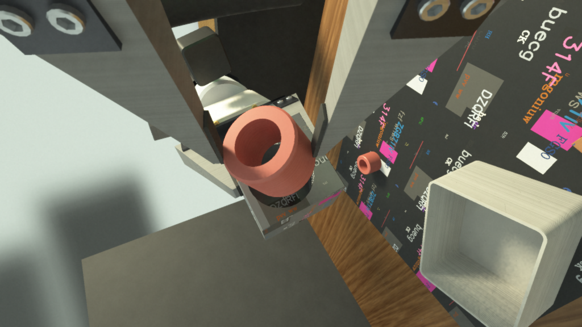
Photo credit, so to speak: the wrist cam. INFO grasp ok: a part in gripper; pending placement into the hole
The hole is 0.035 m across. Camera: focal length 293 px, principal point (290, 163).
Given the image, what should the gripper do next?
Tilt the part's rear end 23° right, pivoting on its leading end. Shift the part 2 mm closer to the camera. Then slide it straight in.
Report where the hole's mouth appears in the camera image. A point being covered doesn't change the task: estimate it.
(280, 174)
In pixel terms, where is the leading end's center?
(281, 161)
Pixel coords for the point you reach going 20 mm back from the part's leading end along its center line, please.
(262, 146)
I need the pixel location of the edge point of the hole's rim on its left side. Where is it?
(246, 173)
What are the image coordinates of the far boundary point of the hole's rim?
(281, 144)
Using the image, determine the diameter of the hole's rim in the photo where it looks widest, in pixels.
68 px
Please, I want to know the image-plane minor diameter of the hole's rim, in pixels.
64 px
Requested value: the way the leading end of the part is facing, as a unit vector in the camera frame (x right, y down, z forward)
[0.36, 0.32, 0.88]
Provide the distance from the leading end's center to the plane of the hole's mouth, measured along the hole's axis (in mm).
13 mm
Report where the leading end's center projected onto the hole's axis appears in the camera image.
(280, 166)
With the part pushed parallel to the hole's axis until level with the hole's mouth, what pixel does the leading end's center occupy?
(280, 170)
